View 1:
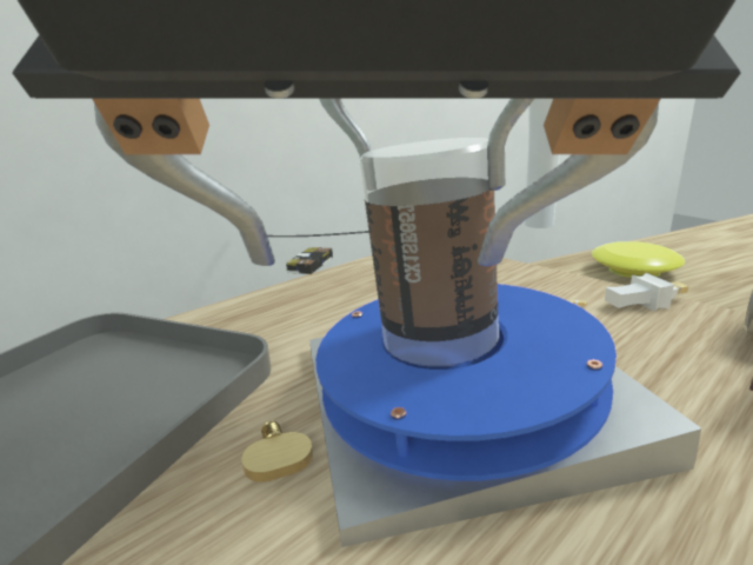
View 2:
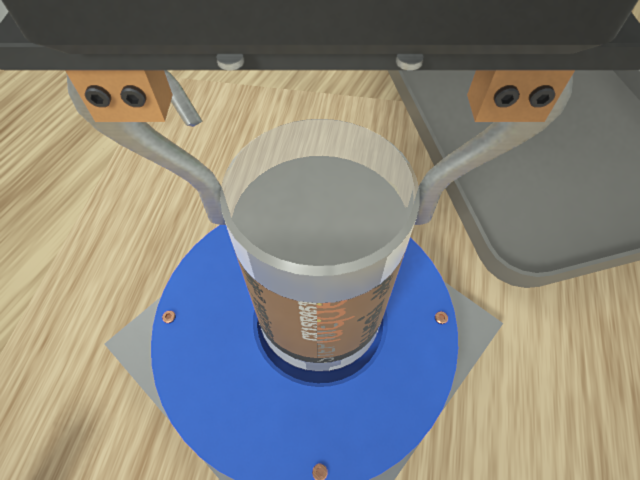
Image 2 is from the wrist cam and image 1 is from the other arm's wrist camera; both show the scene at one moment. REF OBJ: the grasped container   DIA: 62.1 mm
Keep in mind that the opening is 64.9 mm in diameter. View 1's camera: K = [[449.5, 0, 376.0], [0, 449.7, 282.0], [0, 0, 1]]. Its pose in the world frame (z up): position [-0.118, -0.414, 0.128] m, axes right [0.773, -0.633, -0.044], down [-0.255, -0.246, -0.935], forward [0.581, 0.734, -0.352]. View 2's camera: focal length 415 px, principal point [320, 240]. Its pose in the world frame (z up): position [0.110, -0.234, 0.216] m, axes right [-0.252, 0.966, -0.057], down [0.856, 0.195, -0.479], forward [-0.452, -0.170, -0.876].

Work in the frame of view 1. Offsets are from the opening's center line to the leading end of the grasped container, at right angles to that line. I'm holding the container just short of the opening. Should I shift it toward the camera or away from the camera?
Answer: I should shift it away from the camera.
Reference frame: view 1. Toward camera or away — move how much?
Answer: 3.0 mm away from the camera.
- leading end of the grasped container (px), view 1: [440, 337]
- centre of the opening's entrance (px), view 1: [443, 334]
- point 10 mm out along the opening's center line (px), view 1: [441, 318]
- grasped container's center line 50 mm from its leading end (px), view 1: [433, 251]
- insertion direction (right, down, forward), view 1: [0.13, 0.92, 0.37]
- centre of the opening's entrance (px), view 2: [320, 317]
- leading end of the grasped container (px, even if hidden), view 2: [320, 311]
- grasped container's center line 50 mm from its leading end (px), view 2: [320, 264]
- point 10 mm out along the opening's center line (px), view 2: [320, 309]
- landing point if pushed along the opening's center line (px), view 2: [320, 311]
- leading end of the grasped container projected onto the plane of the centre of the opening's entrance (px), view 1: [440, 337]
